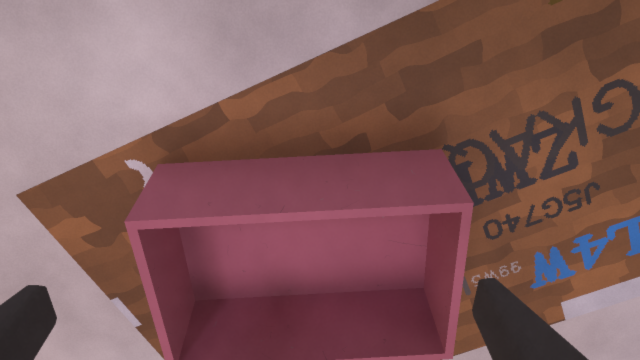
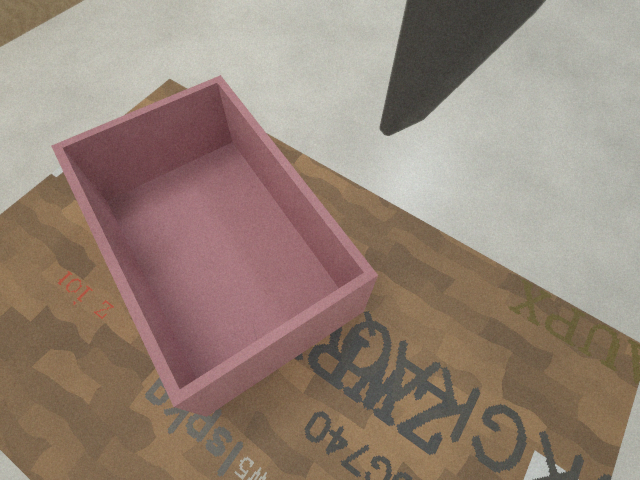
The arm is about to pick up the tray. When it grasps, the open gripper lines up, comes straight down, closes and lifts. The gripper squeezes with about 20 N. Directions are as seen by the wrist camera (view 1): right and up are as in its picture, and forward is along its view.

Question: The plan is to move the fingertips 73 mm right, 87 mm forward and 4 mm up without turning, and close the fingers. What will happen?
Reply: It's held firmly, and lifts cleanly.
